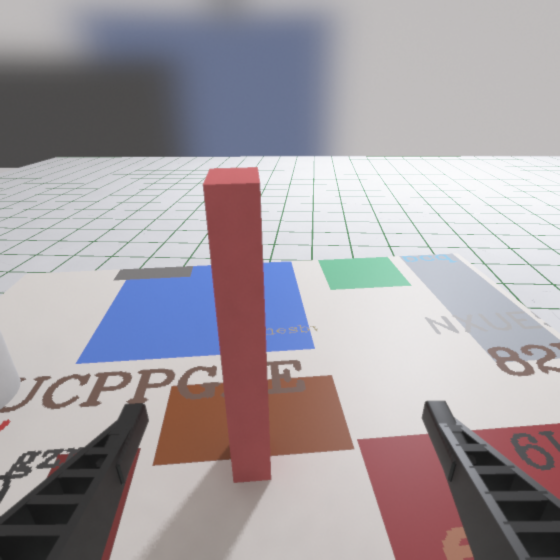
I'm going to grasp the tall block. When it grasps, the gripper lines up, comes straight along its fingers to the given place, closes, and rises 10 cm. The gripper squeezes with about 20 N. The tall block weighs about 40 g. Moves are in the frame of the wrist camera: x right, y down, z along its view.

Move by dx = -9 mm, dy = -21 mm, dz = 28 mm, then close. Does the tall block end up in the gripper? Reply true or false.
true

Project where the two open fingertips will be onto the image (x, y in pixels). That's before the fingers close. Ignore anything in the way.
[150, 328] and [370, 325]

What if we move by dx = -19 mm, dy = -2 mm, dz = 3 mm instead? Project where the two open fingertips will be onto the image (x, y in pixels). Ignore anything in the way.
[87, 402] and [354, 399]

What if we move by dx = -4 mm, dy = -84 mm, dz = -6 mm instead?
[126, 117] and [415, 112]

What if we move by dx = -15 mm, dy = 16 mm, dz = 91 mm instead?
[177, 383] and [330, 382]

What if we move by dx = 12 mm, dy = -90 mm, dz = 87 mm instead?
[228, 180] and [383, 177]

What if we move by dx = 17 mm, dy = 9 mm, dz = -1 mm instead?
[203, 443] and [480, 440]

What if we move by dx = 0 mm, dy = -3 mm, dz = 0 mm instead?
[147, 400] and [422, 397]

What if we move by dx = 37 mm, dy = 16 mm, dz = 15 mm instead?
[276, 445] and [520, 443]

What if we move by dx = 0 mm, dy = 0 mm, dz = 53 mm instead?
[190, 369] and [376, 367]
